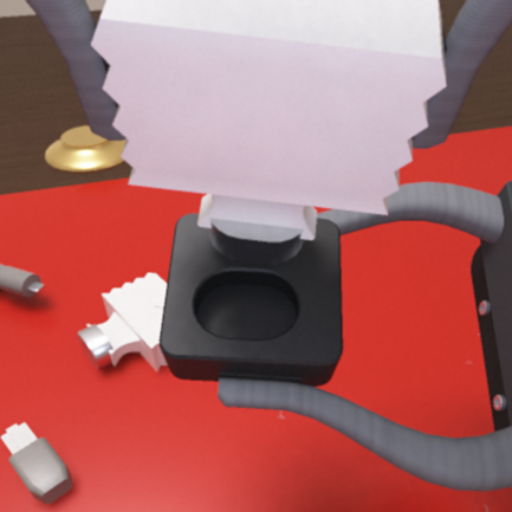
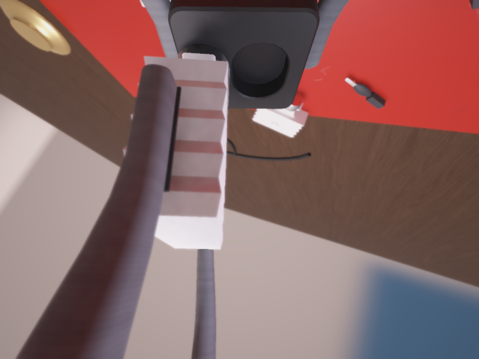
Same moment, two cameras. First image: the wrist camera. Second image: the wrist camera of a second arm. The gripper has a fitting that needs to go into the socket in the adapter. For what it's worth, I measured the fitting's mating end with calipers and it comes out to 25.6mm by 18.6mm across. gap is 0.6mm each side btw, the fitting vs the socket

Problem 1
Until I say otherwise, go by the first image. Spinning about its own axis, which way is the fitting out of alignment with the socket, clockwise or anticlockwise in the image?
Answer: It's out clockwise.
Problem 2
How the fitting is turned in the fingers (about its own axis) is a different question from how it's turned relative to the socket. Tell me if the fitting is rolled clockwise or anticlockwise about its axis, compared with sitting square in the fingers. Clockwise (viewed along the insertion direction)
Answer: clockwise
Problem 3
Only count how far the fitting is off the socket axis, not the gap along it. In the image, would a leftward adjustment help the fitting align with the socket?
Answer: Yes
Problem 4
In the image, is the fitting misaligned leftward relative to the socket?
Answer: No
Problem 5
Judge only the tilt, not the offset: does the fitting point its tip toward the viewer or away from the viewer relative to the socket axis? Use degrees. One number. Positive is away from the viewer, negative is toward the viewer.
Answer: 0
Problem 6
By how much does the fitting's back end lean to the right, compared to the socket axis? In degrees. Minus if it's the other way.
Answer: 3
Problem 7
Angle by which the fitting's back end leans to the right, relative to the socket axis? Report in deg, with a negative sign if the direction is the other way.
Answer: 3
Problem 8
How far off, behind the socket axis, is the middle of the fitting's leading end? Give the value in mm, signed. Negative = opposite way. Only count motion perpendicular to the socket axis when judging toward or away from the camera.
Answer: 20
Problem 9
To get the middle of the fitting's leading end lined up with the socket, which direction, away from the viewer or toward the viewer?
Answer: toward
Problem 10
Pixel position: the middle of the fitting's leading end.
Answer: (256, 235)
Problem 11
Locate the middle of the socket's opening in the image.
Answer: (246, 302)
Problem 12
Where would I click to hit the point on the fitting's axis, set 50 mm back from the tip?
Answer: (271, 58)
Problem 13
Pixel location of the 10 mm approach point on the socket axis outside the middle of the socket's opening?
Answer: (246, 282)
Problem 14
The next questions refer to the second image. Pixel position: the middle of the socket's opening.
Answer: (259, 75)
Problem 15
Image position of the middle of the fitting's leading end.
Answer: (204, 73)
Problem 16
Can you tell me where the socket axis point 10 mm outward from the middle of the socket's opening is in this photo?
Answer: (259, 97)
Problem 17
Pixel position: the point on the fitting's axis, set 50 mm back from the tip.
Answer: (191, 206)
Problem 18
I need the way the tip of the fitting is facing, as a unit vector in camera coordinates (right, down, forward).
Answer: [0.02, -0.93, 0.37]
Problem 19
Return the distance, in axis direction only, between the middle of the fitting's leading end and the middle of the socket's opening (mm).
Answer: 1 mm
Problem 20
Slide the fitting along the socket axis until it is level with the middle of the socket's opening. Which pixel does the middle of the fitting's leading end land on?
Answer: (204, 71)
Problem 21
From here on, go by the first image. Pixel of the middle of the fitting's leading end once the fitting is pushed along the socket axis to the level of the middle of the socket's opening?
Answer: (256, 238)
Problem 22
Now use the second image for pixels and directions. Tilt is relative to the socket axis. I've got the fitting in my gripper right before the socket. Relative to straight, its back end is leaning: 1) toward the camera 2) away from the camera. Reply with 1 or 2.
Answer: 1
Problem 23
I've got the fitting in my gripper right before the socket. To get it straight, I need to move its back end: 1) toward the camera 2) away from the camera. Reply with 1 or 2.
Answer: 2
